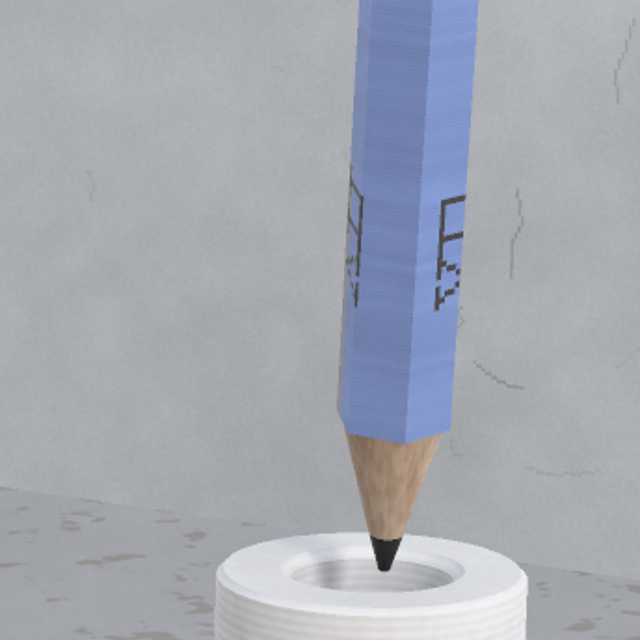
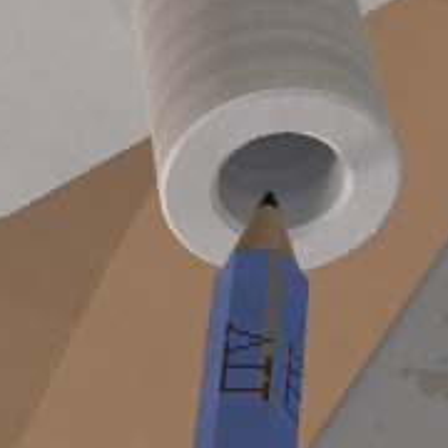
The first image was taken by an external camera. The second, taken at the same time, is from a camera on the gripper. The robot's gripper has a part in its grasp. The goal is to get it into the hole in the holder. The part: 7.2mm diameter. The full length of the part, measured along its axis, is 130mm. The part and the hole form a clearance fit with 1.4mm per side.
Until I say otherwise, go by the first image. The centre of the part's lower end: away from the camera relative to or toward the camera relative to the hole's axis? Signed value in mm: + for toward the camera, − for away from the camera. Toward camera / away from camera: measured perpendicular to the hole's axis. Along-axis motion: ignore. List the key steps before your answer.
The first image: leading end at (384, 569), hole at (372, 568)
The second image: leading end at (269, 195), hole at (282, 187)
Let g be the gap along the axis, d the offset away from the first image's camera, and s the offset to the right in the first image
s ≈ 0.7 mm
In the first image it looks 0.0 mm out along the axis: 0.97 g + 0.25 d = 0.0
In the second image it looks -1.1 mm across the axis (right is positive): 0.94 d - 0.34 s = -1.1
Solving: g = 0.2 mm, d = -0.9 mm
Answer: +0.9
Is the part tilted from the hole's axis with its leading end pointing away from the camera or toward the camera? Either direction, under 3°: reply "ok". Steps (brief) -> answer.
If it were straight, the part would be seen about 75° from end-on
It's seen about 65° from end-on
Its rear end leans 75 - 65 = 10° toward the camera, so its leading end points away from the camera
Answer: Away
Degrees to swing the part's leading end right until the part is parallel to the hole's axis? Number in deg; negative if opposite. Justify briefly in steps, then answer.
Leading end at (384, 569)
30 mm back along its center line: (412, 98)
If it were straight, that would be at (399, 77)
The difference has a component of 13.8 px right
At about 17.09 px/mm, that's 13.8 / 17.09 = 0.8 mm
Its rear end leans asin(0.8 / 30) = 2° that way, so its leading end points left
Answer: +2
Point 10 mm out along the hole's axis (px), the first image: (377, 407)
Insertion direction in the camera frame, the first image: [-0.04, 0.98, 0.17]
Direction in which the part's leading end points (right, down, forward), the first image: [-0.08, 0.93, 0.35]
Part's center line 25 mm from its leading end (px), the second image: (247, 426)
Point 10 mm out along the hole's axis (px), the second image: (299, 273)
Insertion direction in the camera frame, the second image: [-0.18, -0.67, 0.72]
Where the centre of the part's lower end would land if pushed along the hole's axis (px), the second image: (269, 193)
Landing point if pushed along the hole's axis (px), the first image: (383, 572)
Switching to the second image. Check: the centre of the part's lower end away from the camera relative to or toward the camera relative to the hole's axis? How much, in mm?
Away, 0.4 mm
